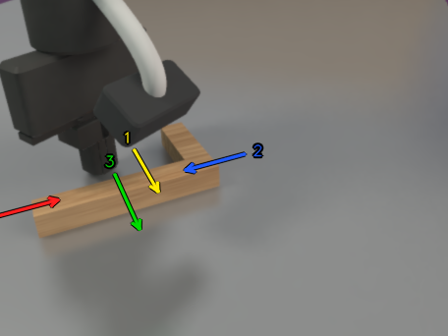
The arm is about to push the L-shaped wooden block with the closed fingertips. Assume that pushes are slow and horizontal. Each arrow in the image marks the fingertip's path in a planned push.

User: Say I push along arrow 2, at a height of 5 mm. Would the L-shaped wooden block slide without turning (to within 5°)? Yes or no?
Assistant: Yes
